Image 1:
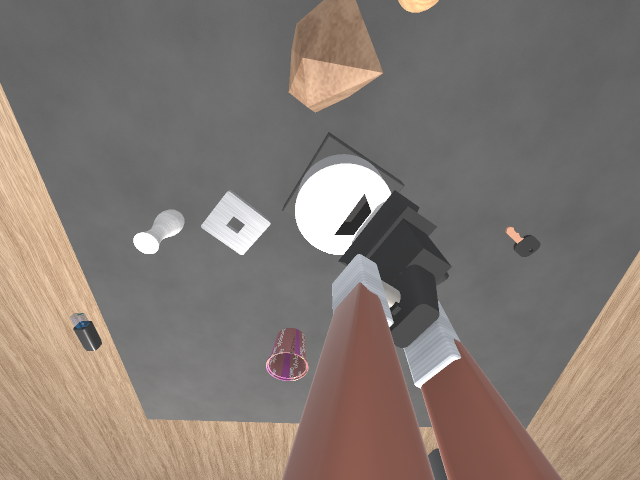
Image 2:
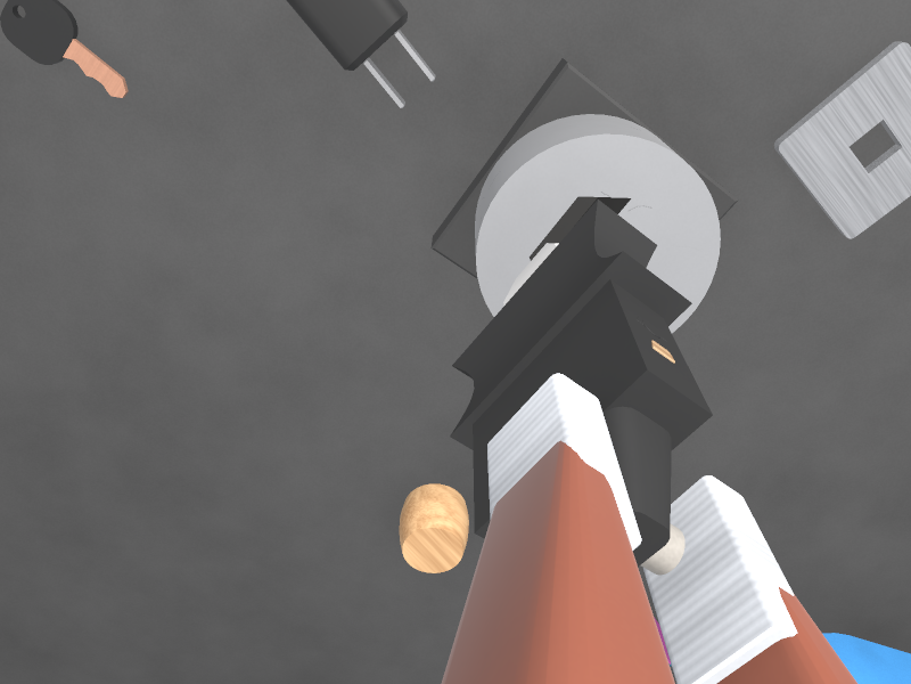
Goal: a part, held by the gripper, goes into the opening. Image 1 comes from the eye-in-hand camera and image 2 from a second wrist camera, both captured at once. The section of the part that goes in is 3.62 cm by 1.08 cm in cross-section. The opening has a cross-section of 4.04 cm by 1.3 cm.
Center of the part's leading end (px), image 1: (371, 221)
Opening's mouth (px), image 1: (355, 219)
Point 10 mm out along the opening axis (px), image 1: (356, 225)
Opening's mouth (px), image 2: (570, 239)
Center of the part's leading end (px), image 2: (540, 267)
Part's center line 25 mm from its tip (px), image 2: (549, 308)
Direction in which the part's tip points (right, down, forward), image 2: [0.01, -0.51, 0.86]
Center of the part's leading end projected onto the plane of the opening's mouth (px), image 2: (536, 251)
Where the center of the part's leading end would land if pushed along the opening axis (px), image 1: (368, 214)
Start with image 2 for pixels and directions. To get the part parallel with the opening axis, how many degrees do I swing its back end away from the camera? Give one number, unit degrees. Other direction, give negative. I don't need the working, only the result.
-3
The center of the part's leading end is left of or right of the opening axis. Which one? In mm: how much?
10.6 mm left
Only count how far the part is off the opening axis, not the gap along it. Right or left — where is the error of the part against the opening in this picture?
Left
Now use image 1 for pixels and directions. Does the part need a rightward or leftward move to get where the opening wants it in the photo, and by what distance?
Leftward, 10.6 mm
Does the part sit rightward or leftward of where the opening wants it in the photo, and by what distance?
Rightward, 10.6 mm
